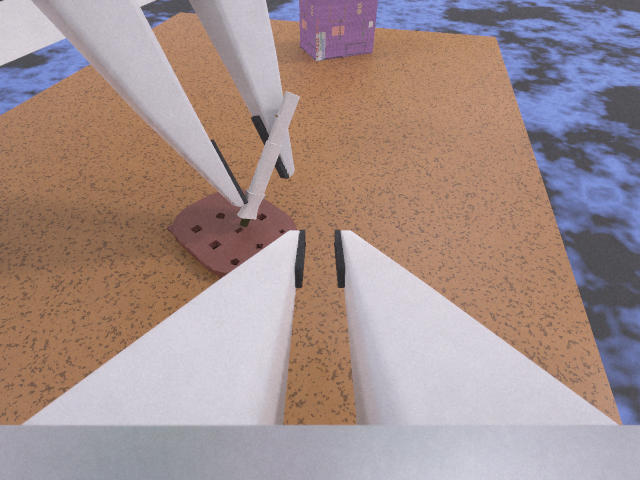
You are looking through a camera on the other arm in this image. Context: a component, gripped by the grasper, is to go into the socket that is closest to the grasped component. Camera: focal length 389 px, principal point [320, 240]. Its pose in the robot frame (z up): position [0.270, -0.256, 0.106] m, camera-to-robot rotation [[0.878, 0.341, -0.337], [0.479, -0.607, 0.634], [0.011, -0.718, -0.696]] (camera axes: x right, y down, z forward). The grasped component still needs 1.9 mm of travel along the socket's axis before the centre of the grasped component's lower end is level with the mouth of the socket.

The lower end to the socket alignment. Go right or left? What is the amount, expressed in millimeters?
2 mm left
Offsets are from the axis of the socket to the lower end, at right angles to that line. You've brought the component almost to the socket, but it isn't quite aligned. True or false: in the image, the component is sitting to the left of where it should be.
False
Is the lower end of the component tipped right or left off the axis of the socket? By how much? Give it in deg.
27° left
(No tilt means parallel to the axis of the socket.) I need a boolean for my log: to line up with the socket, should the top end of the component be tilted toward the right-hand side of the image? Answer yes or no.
no
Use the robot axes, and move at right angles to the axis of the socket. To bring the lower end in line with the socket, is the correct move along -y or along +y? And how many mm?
2 mm -y
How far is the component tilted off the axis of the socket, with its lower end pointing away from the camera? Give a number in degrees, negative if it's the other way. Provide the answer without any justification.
-16
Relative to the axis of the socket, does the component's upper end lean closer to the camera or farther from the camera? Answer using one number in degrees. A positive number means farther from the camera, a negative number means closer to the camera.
16
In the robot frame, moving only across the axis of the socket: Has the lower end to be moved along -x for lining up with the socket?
Yes
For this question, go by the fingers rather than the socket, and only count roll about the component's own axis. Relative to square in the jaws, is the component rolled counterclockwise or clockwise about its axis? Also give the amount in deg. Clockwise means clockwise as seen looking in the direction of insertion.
Unclear from this view: somewhere between 31° clockwise and 19° counterclockwise. I'd look again from closer, or from another side.
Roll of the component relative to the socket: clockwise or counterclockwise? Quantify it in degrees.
Hard to tell from this view: somewhere between 23° clockwise and 26° counterclockwise. I'd look again from closer, or from another side.
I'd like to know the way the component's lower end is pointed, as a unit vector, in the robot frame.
[-0.17, -0.49, -0.86]
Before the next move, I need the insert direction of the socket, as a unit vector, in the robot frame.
[0.00, 0.00, -1.00]
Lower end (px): [243, 225]
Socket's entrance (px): [239, 230]
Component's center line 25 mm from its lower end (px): [260, 180]
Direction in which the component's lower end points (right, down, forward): [-0.39, 0.85, 0.34]
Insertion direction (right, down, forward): [-0.01, 0.72, 0.70]
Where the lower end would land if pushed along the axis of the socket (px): [243, 228]
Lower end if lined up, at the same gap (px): [238, 227]
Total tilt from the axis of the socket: 31°
